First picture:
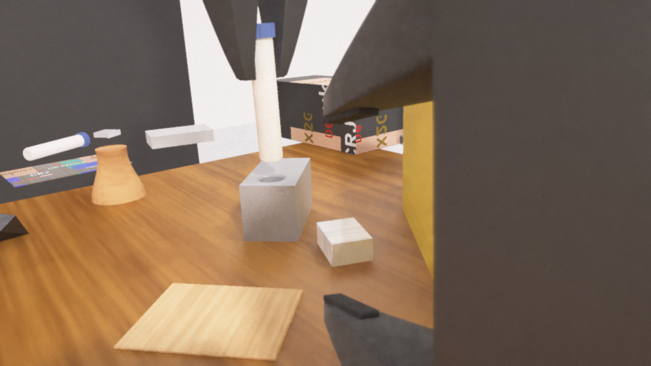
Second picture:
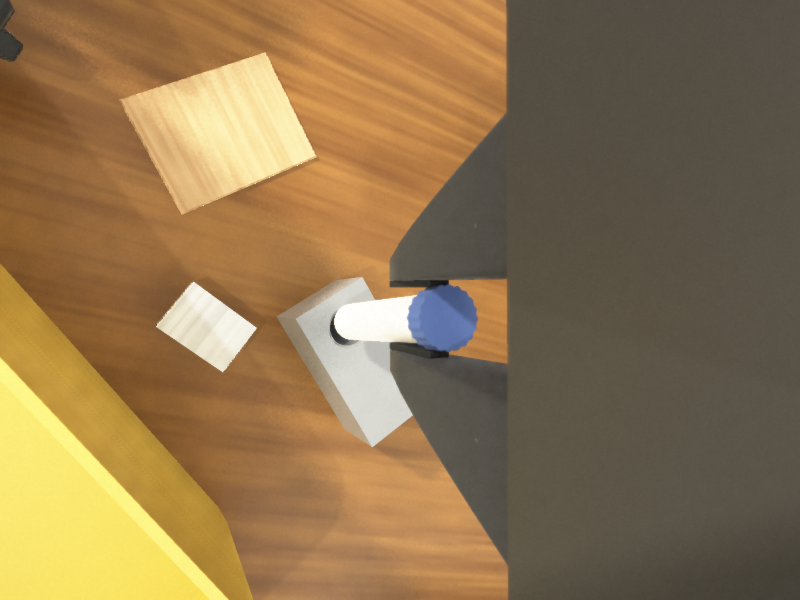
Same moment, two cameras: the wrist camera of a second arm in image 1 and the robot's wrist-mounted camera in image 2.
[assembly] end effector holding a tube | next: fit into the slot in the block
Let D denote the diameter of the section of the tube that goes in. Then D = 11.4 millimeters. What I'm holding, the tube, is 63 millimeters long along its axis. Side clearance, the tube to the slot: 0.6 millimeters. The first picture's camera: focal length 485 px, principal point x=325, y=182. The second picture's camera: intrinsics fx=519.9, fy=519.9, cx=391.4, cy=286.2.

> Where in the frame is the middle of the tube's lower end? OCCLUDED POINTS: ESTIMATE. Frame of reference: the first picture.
x=271, y=158
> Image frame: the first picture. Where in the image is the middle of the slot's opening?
x=271, y=178
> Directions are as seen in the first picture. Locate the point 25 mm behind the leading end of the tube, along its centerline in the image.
x=266, y=108
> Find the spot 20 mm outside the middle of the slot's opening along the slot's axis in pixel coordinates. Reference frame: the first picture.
x=268, y=139
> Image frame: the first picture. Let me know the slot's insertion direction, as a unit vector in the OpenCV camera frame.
[0.04, 0.95, 0.30]
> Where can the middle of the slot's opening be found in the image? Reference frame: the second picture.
x=348, y=327
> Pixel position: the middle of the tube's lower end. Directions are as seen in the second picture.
x=350, y=321
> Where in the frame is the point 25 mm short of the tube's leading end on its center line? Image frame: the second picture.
x=380, y=320
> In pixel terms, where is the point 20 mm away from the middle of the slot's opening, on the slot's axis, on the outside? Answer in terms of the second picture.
x=370, y=330
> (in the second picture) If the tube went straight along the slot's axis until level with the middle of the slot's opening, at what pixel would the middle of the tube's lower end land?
x=339, y=320
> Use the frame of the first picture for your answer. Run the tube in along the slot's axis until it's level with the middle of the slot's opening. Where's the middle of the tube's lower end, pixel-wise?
x=273, y=180
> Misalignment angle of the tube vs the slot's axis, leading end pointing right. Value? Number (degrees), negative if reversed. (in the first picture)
1.2
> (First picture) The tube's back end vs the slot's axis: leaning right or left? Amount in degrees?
1.2 degrees left
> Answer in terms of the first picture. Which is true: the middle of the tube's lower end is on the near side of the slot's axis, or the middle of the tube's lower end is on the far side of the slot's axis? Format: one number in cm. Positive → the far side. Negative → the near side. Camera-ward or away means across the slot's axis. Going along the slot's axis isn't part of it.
-0.40
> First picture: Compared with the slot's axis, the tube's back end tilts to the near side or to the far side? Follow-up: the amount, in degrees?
2.5 degrees to the near side
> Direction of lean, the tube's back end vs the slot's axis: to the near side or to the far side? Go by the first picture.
Near side
